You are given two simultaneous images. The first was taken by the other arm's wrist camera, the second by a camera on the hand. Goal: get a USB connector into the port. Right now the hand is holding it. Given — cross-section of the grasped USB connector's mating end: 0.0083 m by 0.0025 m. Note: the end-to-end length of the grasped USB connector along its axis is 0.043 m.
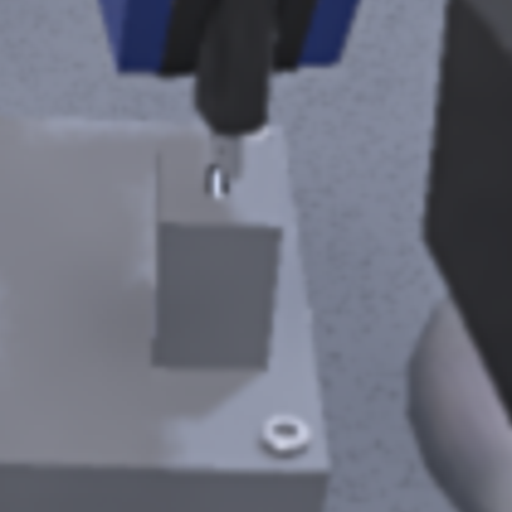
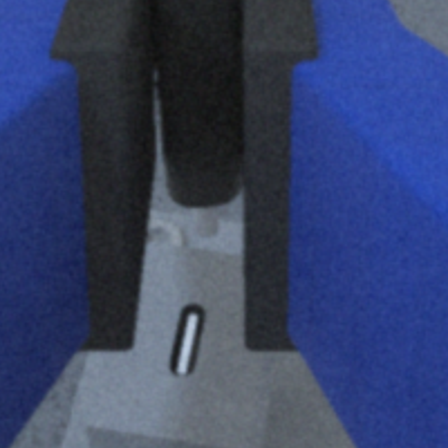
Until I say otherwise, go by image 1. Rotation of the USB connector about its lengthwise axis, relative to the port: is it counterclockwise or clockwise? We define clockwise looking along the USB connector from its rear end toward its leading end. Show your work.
Across its leading end, its midline runs from (217, 166) to (235, 164)
Matched to the port, that would run from (216, 165) to (236, 166)
So it's rolled about 17° counterclockwise
Final answer: Counterclockwise
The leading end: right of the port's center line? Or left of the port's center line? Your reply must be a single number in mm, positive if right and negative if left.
1.0
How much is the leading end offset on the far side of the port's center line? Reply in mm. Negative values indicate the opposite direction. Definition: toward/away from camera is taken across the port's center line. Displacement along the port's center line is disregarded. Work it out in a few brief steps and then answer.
Image 1: leading end at (226, 165), port at (217, 180)
Image 2: leading end at (202, 204), port at (187, 339)
Let g be the gap along the axis, d the offset away from image 1's camera, and s the offset to the right in image 1
s ≈ 1.0 mm
In image 1 it looks 1.9 mm out along the axis: 0.85 g + 0.52 d = 1.9
In image 2 it looks 13.5 mm out along the axis: 0.49 g - 0.83 d + 0.27 s = 13.5
Solving: g = 8.8 mm, d = -10.7 mm
Final answer: -10.7
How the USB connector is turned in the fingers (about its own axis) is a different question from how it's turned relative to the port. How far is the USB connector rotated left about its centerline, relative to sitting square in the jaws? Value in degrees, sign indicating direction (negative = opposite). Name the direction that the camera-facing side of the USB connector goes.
-8
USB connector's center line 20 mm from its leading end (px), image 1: (235, 21)
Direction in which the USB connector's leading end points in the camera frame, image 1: [0.00, 0.88, 0.47]
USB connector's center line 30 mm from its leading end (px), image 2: (195, 11)
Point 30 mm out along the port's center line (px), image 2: (178, 167)
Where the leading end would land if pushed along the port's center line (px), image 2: (204, 251)
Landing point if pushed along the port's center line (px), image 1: (222, 223)
